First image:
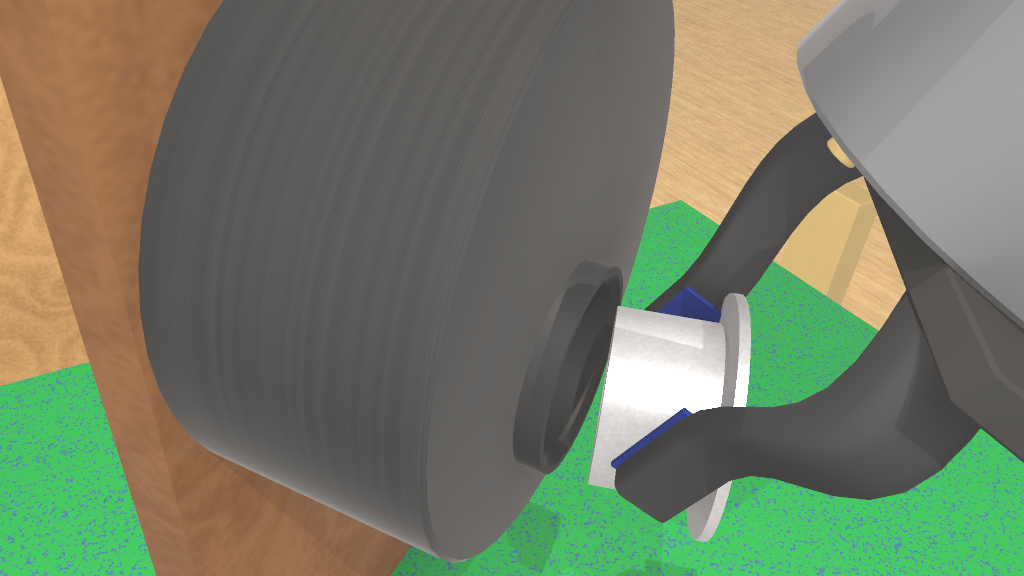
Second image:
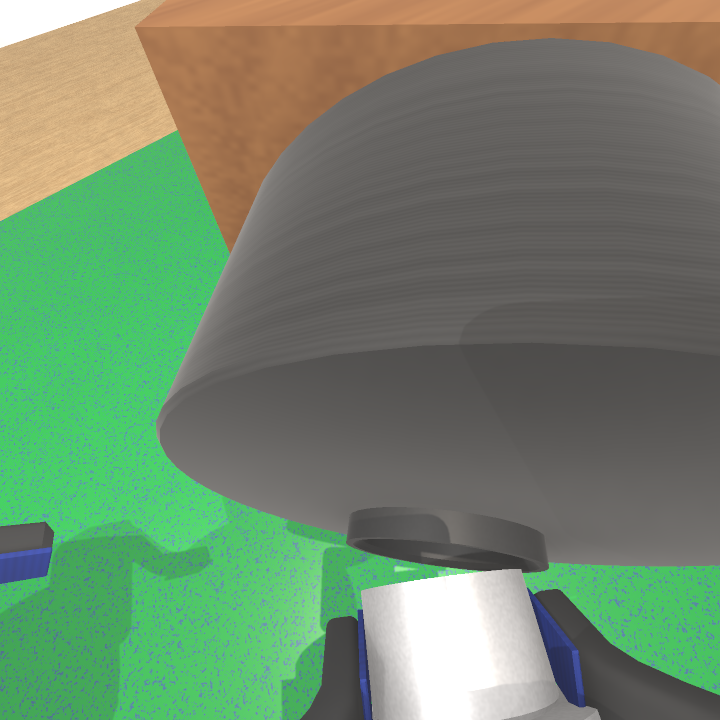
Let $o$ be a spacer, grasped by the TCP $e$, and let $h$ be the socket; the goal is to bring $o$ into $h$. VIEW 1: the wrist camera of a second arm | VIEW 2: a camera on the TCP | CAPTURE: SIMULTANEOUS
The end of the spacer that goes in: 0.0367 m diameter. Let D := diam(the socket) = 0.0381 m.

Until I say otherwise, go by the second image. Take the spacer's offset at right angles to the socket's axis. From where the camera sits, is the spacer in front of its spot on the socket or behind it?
behind

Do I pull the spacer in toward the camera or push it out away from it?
Pull it in toward the camera, 4.4 mm.

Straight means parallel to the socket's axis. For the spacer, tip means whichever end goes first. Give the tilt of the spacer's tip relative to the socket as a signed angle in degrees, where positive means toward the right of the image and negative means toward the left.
-14°

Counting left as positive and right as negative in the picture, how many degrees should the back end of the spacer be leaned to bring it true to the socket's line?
14°

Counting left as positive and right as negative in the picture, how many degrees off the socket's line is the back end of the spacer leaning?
-14°
